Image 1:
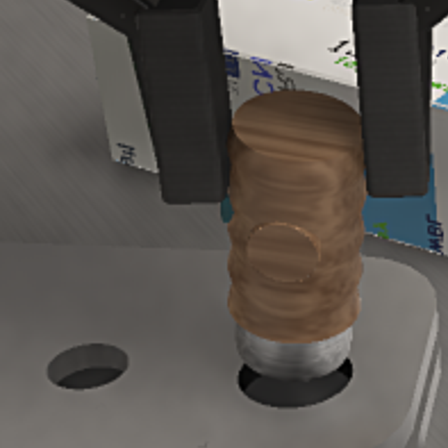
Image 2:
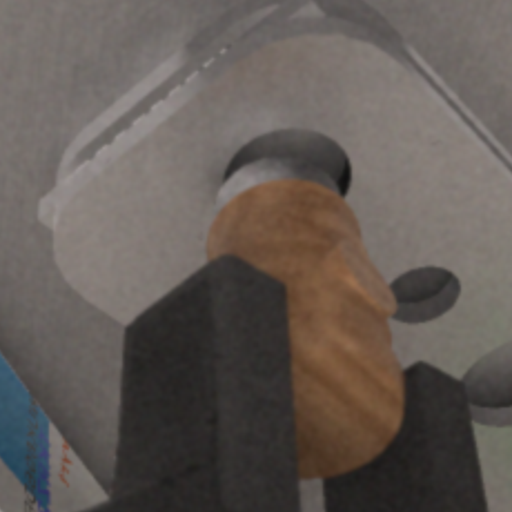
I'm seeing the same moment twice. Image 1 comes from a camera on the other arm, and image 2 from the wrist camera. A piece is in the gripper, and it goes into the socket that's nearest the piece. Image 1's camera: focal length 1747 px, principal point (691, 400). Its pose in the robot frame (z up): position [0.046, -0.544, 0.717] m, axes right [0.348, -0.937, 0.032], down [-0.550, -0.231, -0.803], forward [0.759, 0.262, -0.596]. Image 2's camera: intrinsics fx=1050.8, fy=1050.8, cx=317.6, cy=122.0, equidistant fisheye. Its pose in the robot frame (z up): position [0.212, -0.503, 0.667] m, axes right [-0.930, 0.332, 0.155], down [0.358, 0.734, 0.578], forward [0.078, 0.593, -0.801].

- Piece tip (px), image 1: (293, 346)
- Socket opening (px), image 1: (295, 374)
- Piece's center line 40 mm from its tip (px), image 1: (299, 125)
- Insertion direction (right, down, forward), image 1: [-0.03, 0.80, 0.60]
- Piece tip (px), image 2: (277, 210)
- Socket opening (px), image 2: (287, 181)
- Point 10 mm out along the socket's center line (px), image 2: (298, 230)
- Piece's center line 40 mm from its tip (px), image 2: (315, 416)
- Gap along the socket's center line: 3.2 mm
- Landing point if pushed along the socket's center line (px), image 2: (274, 195)
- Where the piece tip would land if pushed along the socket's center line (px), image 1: (295, 363)

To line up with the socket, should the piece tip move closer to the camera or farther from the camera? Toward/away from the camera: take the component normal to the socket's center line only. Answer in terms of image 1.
Closer

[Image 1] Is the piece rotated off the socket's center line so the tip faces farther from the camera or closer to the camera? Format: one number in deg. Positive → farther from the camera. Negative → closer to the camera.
6.2

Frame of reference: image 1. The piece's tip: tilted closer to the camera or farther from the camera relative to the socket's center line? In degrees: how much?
Farther, 6.2°

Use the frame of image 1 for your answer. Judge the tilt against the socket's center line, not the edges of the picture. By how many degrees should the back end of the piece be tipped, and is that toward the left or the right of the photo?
6.5°, toward the left.

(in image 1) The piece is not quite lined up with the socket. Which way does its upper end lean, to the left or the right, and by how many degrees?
To the right, 6.5°

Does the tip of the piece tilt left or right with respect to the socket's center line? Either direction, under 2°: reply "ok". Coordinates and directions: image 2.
ok

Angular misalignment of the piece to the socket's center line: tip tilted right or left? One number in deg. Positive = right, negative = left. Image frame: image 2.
0.5

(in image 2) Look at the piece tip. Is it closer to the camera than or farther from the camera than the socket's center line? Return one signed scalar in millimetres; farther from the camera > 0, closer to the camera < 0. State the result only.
1.9

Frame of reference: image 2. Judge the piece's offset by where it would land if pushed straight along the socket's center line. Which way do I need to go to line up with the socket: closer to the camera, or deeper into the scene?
Closer to the camera.
